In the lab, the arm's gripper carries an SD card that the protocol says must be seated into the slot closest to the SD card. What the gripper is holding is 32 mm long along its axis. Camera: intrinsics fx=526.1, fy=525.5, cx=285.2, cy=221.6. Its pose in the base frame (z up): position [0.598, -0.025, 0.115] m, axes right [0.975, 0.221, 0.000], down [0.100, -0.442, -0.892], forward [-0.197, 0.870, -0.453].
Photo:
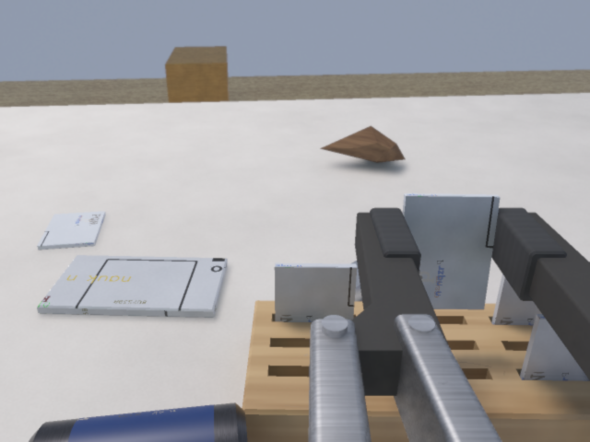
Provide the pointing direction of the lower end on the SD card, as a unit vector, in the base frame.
[0.02, -0.16, -0.99]
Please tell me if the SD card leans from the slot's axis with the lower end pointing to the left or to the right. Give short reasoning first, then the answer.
Lower end at (439, 307)
30 mm back along its center line: (451, 202)
If it were straight, that would be at (454, 209)
The difference has a component of 5.0 px to the left
At about 4.15 px/mm, that's 5.0 / 4.15 = 1.2 mm
Its back end leans asin(1.2 / 30) = 2° that way, so its lower end points to the right
=> right
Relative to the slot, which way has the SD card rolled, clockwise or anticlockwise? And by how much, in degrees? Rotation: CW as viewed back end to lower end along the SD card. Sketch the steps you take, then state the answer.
Across its lower end, its midline runs from (395, 307) to (482, 308)
Matched to the slot, that would run from (395, 306) to (483, 308)
So it's rolled about 1° anticlockwise
=> 1° anticlockwise
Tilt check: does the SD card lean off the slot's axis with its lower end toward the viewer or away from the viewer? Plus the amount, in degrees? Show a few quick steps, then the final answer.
Lower end at (439, 307)
30 mm back along its center line: (451, 202)
If it were straight, that would be at (454, 209)
The difference has a component of 7.5 px away from the viewer
At about 1.61 px/mm, that's 7.5 / 1.61 = 4.7 mm
Its back end leans asin(4.7 / 30) = 9° that way, so its lower end points toward the viewer
=> 9° toward
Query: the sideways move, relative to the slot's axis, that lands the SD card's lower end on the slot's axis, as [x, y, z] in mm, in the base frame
[-0.2, 1.2, 0.0]
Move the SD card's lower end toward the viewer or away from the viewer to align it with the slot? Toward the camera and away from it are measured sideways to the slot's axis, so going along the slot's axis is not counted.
away
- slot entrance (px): (431, 344)
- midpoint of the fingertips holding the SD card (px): (444, 229)
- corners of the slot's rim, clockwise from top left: (385, 339), (475, 340), (479, 350), (387, 348)
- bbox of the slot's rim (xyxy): [385, 339, 479, 350]
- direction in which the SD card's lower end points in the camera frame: [-0.01, 0.95, 0.30]
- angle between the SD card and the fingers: 99°
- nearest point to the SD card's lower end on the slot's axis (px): (438, 305)
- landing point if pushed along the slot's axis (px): (432, 347)
